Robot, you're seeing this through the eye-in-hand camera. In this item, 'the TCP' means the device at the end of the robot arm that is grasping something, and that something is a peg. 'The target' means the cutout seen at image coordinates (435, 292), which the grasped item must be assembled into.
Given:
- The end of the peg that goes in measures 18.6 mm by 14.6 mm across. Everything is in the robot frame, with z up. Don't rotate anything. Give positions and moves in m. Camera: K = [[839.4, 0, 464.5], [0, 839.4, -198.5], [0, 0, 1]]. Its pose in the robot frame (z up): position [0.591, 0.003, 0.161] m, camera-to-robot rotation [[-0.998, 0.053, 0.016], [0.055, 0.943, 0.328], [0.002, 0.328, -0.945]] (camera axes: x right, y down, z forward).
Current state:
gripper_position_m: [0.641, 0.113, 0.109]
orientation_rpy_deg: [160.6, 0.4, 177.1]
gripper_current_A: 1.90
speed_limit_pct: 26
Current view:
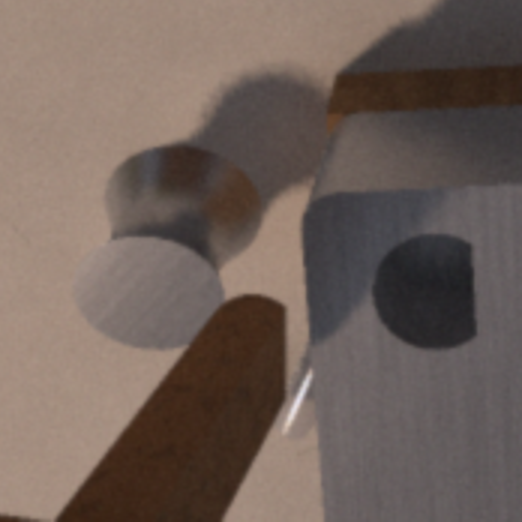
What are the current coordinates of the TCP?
[0.641, 0.113, 0.109]
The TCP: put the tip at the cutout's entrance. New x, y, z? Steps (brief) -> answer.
Now at [0.641, 0.113, 0.109]
Move by [-0.030, -0.006, -0.004]
x: 0.641 - 0.030 = 0.611
y: 0.113 - 0.006 = 0.107
z: 0.109 - 0.004 = 0.105
=> [0.611, 0.107, 0.105]
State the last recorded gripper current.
1.90 A
